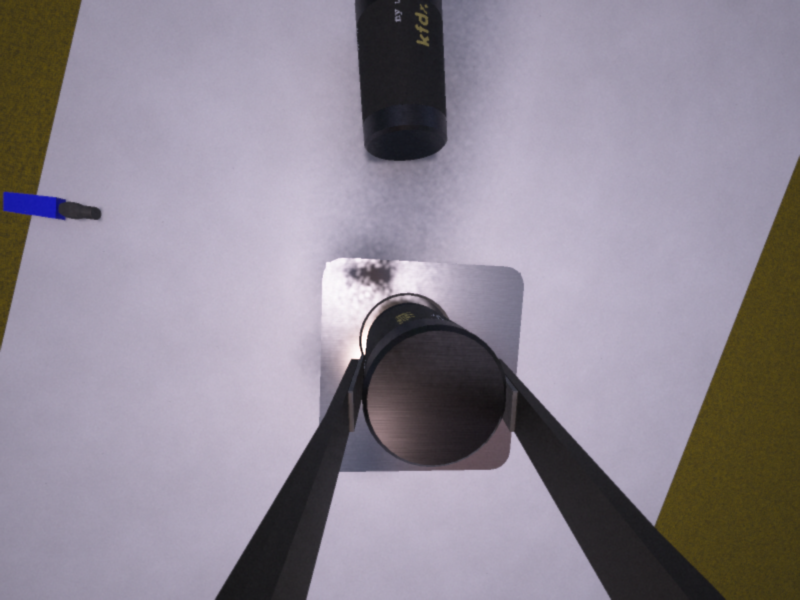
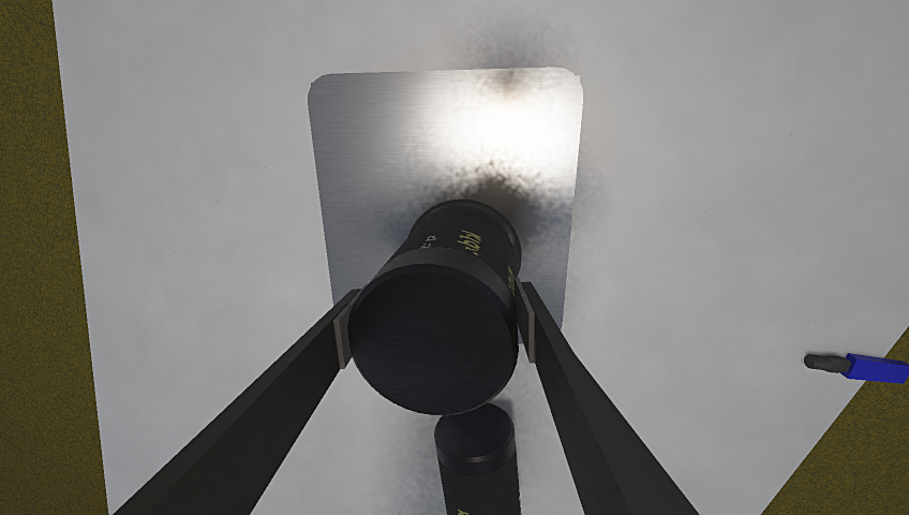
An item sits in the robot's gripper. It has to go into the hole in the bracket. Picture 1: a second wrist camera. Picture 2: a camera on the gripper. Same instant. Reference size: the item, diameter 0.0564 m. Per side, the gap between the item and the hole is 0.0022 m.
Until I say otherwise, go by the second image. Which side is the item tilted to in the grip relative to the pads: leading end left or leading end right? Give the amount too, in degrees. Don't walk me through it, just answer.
right, 5°

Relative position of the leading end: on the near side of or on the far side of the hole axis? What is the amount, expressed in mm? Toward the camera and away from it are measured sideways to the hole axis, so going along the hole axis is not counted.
near side, 1.6 mm
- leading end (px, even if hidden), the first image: (408, 344)
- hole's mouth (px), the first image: (407, 340)
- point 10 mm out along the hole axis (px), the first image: (408, 343)
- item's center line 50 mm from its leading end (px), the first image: (420, 367)
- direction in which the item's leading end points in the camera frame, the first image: [-0.09, -0.10, 0.99]
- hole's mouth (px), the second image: (462, 257)
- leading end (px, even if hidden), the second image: (460, 256)
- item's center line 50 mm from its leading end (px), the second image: (447, 295)
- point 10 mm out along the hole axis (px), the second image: (460, 263)
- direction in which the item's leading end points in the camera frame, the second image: [0.13, -0.33, 0.94]
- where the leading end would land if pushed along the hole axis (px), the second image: (461, 253)
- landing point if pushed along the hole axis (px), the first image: (407, 343)
